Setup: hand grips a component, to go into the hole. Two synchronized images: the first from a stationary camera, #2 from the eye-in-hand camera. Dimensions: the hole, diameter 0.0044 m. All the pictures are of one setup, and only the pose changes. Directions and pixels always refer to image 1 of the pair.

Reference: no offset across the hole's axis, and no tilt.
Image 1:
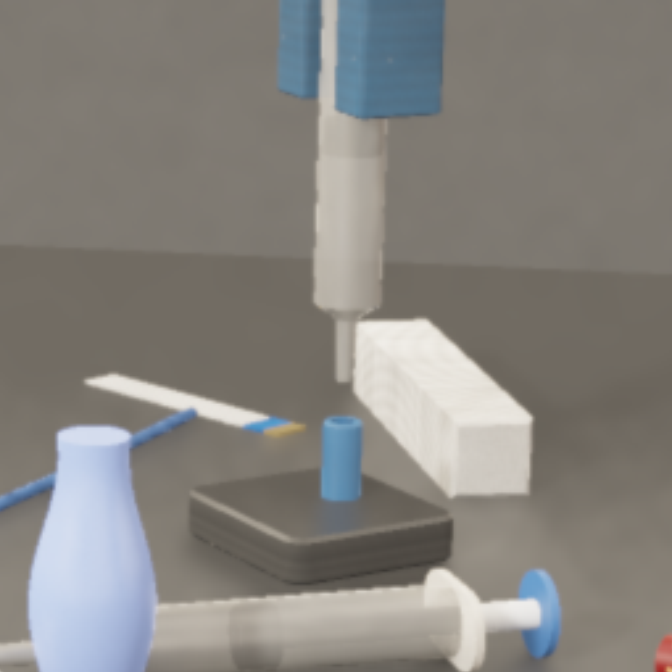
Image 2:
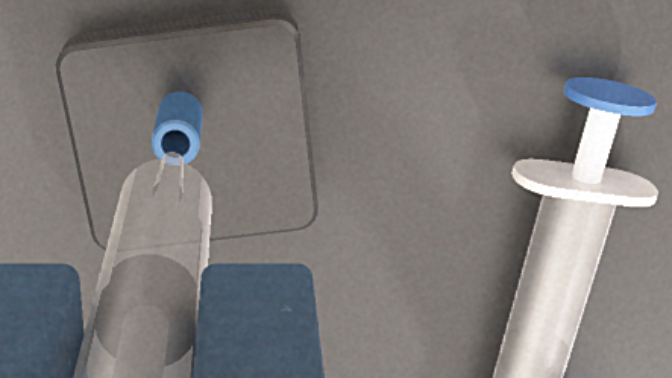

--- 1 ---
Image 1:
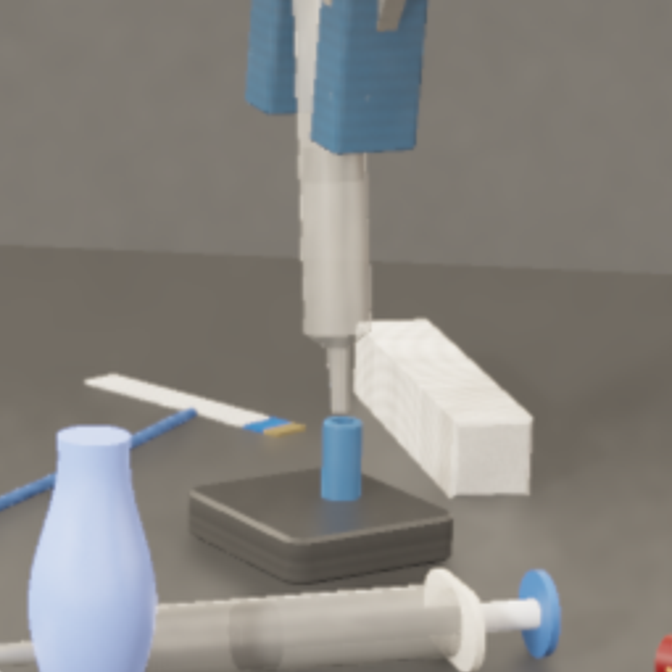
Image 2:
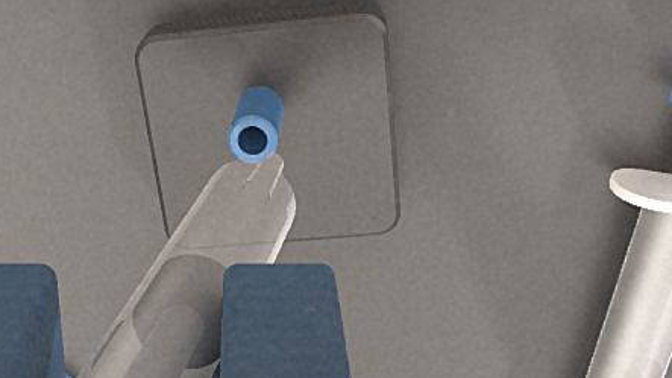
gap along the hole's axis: 2.9 mm

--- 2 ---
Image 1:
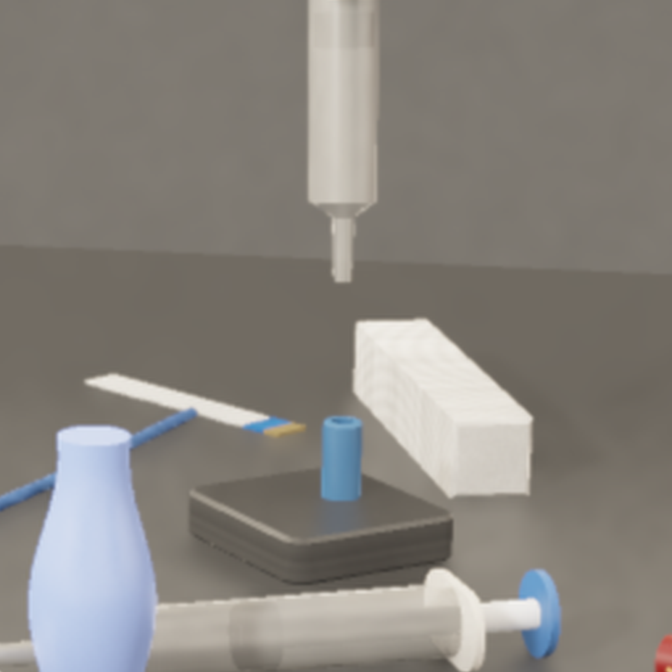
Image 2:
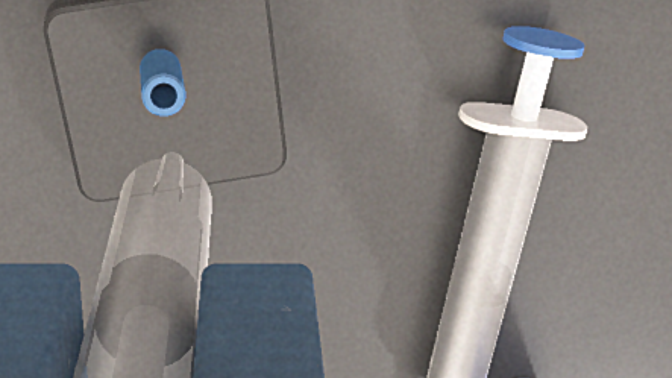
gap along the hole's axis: 26.3 mm

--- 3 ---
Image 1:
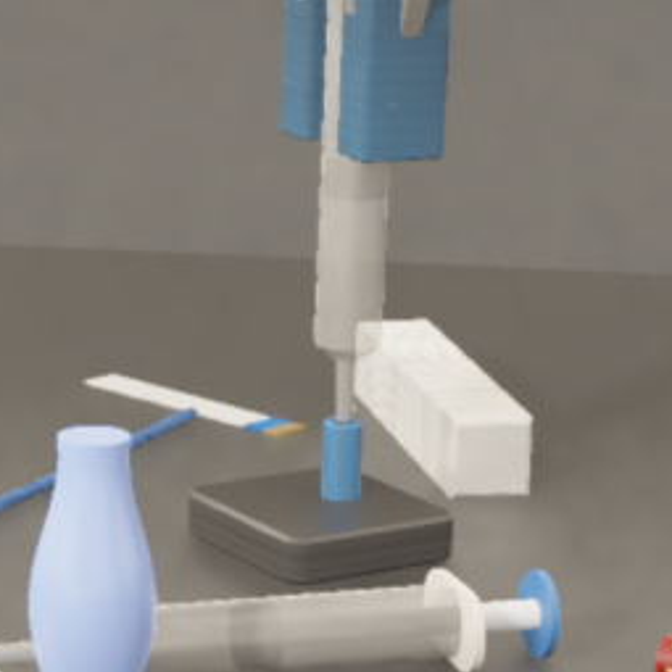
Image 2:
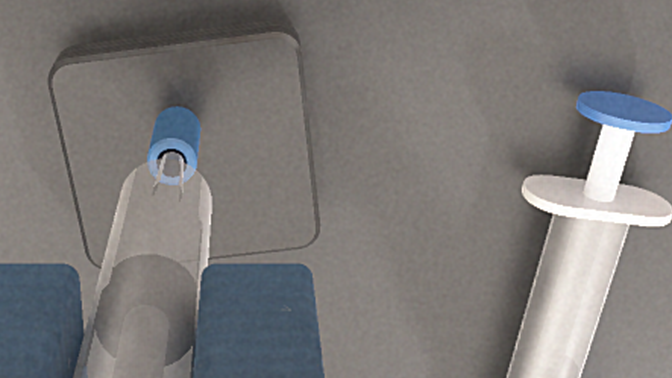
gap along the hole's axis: 0.2 mm
